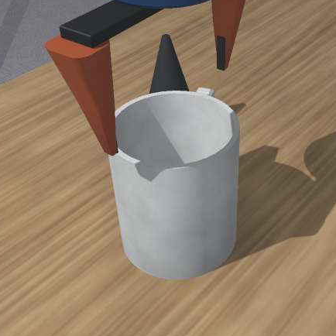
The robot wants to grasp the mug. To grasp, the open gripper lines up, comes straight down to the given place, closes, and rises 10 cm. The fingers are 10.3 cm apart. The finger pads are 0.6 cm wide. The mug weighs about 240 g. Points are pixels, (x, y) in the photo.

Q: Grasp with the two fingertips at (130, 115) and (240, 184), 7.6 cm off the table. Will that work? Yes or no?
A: Yes
